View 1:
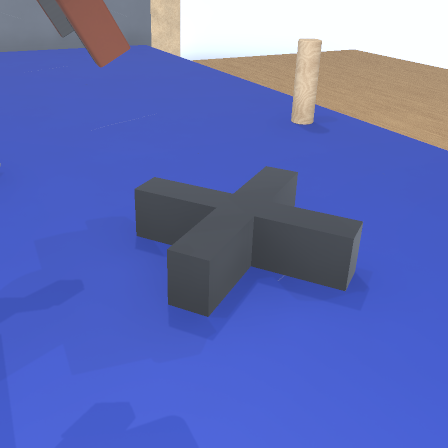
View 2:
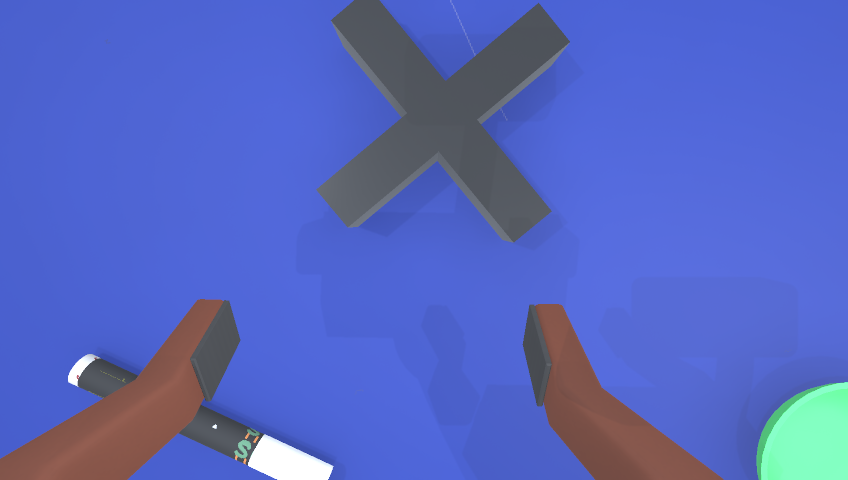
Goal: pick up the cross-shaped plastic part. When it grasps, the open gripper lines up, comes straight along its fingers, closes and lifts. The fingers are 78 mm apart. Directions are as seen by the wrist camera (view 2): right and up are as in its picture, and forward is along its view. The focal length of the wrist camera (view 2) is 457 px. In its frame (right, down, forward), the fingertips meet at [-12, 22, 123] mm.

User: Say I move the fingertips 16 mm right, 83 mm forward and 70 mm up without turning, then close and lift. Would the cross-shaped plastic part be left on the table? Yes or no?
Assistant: Yes
